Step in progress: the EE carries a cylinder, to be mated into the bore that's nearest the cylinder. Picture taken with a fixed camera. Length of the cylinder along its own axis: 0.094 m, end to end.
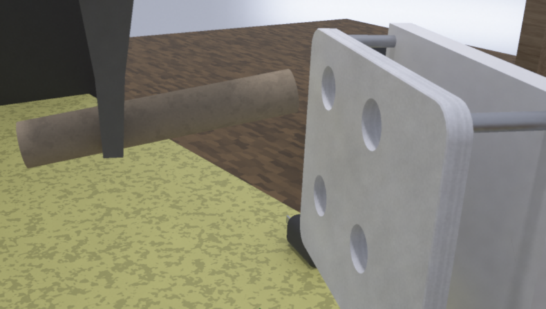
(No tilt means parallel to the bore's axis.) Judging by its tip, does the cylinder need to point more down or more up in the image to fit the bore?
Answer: down
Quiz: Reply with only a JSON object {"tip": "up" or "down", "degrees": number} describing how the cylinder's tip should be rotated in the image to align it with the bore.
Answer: {"tip": "down", "degrees": 10}
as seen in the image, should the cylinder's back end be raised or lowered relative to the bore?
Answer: it should be raised.
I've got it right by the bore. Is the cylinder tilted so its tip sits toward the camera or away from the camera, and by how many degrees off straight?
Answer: Tip toward the camera, 2°
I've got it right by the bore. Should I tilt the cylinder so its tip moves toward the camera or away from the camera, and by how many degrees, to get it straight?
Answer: Tip away from the camera, 2°
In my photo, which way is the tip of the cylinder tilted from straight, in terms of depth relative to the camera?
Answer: Toward the camera
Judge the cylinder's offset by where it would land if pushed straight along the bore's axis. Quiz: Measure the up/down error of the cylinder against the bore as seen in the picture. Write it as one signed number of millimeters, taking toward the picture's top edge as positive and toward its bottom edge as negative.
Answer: -0.7 mm
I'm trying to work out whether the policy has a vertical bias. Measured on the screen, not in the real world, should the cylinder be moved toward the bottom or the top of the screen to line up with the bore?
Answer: Top
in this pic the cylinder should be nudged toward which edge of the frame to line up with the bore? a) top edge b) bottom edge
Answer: a
